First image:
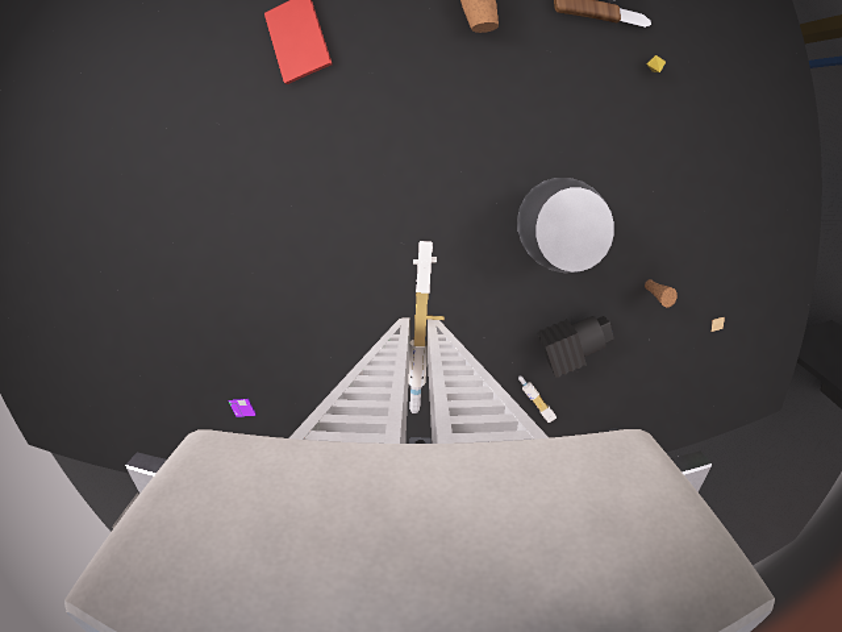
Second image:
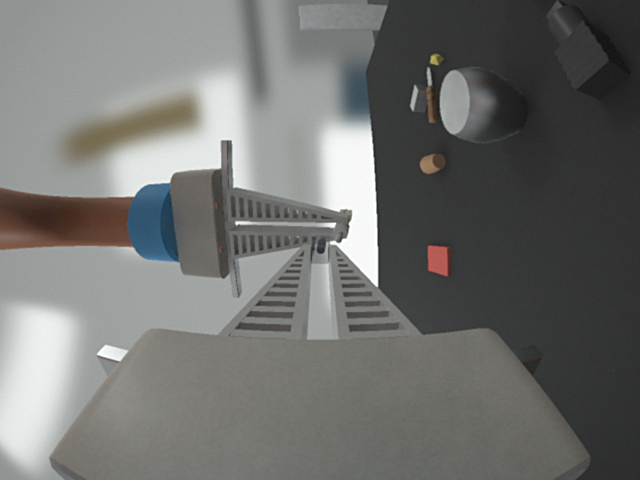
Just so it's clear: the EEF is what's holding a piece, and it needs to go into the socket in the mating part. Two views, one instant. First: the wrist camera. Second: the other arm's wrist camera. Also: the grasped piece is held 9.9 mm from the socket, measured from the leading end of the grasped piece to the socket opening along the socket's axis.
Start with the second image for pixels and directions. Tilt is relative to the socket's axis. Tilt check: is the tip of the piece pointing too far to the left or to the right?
left
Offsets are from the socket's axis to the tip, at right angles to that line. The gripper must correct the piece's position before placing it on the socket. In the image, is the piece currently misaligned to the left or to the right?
To the right
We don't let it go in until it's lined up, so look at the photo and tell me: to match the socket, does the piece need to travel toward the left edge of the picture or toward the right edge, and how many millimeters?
Toward the left edge, 9.7 mm
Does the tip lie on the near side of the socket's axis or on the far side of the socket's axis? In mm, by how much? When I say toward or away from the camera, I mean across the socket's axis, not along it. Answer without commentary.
far side, 1.7 mm
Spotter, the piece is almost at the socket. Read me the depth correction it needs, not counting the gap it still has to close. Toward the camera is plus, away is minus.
+1.7 mm
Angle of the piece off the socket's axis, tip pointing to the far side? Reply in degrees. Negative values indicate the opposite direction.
4
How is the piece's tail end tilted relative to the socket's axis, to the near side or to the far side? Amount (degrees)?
near side, 4 deg
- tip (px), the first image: (414, 412)
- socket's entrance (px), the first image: (420, 443)
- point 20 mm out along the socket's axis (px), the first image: (420, 404)
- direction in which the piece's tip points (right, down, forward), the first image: [-0.06, 0.97, 0.22]
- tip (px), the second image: (338, 241)
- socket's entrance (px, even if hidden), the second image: (322, 242)
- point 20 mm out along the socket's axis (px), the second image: (324, 232)
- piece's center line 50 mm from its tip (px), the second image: (344, 218)
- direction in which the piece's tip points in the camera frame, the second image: [-0.16, 0.36, -0.92]
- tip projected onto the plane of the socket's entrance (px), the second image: (338, 246)
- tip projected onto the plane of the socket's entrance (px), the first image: (414, 430)
